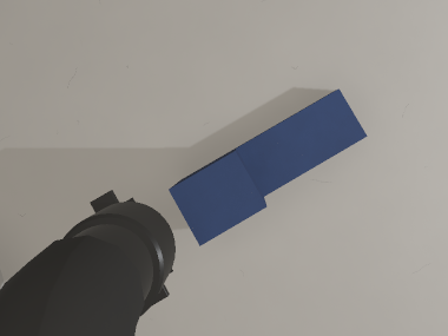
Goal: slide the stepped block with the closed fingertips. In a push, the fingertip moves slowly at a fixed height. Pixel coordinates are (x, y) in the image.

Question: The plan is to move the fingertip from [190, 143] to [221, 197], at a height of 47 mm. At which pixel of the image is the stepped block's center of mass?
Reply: [246, 175]

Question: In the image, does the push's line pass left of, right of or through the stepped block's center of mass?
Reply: Left of it

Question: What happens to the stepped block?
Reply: It slides, and turns counterclockwise by about 25° (seen from above).
